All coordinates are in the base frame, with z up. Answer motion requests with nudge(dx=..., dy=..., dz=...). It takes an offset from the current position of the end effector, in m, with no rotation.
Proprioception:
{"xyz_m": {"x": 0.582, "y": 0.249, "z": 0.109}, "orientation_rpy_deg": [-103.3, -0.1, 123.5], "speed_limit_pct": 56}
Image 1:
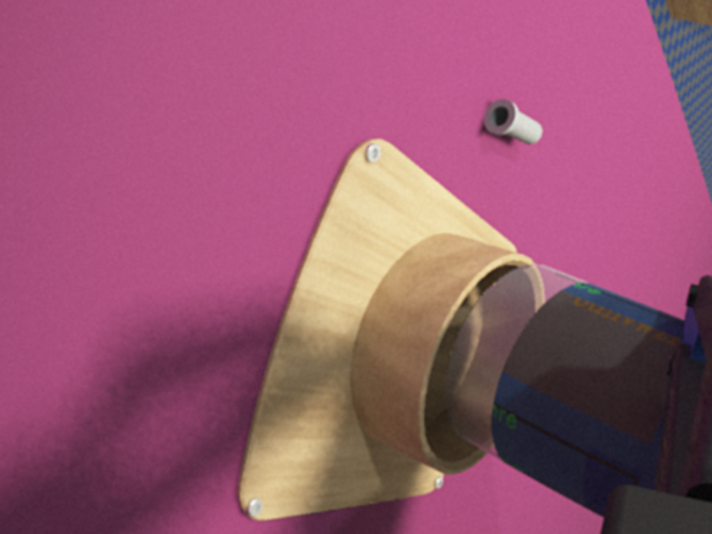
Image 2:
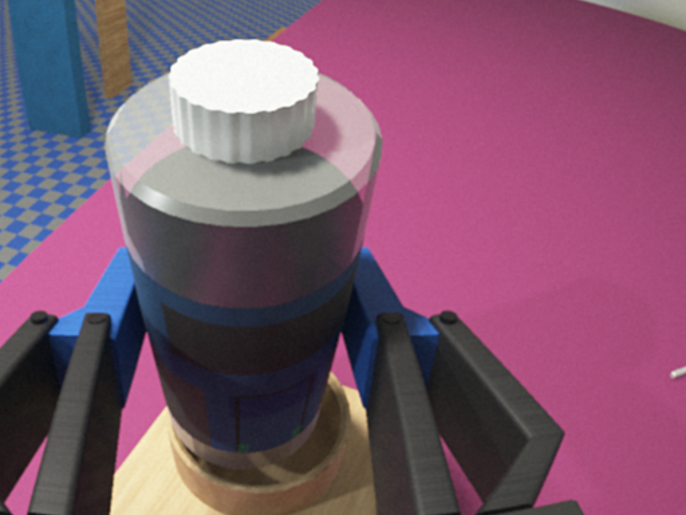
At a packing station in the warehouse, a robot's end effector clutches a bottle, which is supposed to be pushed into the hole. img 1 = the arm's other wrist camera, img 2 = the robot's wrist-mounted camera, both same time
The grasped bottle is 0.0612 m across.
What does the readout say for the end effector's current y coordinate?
0.249
